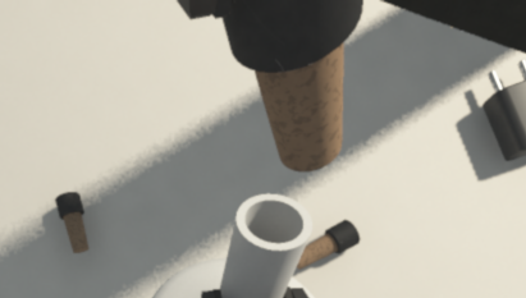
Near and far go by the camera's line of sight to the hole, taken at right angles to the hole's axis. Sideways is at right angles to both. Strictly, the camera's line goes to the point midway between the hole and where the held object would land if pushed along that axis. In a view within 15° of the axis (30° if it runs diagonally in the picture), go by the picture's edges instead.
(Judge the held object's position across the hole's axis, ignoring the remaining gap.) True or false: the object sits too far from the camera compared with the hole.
False
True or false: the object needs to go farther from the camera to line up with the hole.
True
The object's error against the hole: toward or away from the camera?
Toward
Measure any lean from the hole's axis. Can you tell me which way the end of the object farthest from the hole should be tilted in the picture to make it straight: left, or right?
Right
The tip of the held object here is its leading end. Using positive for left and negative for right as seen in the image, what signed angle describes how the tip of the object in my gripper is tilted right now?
-18°
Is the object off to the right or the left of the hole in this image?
The right
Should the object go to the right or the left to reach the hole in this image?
The left
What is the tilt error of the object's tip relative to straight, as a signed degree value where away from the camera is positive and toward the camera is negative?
+16°
